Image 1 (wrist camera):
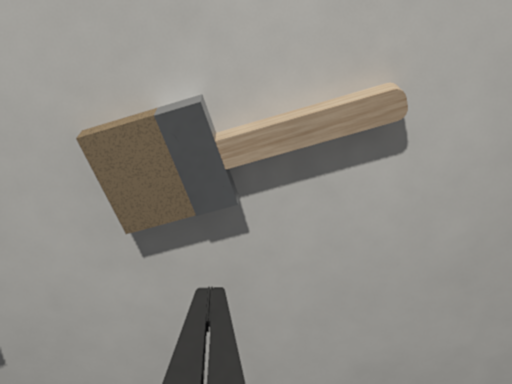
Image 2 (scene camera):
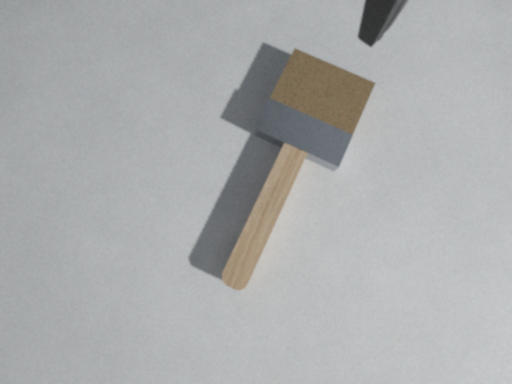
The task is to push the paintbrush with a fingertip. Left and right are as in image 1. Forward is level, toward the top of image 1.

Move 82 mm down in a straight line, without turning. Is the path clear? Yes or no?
Yes
